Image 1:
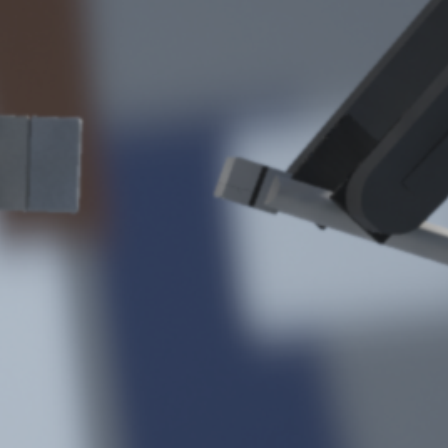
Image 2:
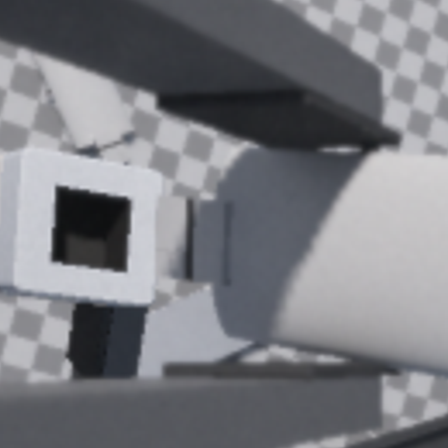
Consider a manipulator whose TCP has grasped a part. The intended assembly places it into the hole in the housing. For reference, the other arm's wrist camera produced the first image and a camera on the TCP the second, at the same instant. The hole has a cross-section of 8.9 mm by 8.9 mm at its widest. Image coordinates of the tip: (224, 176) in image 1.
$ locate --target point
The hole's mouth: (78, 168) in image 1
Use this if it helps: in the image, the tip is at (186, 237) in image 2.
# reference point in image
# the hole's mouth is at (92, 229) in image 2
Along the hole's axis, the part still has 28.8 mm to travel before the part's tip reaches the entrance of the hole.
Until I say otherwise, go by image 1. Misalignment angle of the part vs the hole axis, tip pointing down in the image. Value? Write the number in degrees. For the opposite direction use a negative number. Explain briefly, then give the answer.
Tip at (224, 176)
30 mm back along its center line: (369, 222)
If it were straight, that would be at (374, 182)
The difference has a component of 40.6 px down in the image
At about 5.14 px/mm, that's 40.6 / 5.14 = 7.9 mm
Its rear end leans asin(7.9 / 30) = 15° that way, so its tip points up in the image
Answer: -15

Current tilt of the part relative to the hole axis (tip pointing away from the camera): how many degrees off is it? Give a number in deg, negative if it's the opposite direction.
4

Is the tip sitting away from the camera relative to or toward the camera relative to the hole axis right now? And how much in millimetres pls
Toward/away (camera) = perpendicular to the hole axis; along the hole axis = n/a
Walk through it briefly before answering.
Image 1: tip at (224, 176), hole at (78, 168)
Image 2: tip at (186, 237), hole at (92, 229)
Let g be the gap along the axis, d the offset away from image 1's camera, and s the offset downward in image 1
s ≈ 0.5 mm
In image 1 it looks 28.8 mm out along the axis: 1.0 g - 0.05 d = 28.8
In image 2 it looks 1.6 mm across the axis (down is positive): -0.99 d + 0.17 s = 1.6
Solving: g = 28.7 mm, d = -1.5 mm
Answer: toward, 1.5 mm

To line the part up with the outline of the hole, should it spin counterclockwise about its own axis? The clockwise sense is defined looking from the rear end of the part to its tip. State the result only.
no
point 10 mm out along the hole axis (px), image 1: (128, 170)
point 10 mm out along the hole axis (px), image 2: (120, 227)
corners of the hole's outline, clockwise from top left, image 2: (57, 186), (130, 199), (125, 271), (52, 261)
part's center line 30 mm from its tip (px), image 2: (392, 262)
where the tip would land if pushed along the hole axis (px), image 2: (95, 242)
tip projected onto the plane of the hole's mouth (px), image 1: (78, 171)
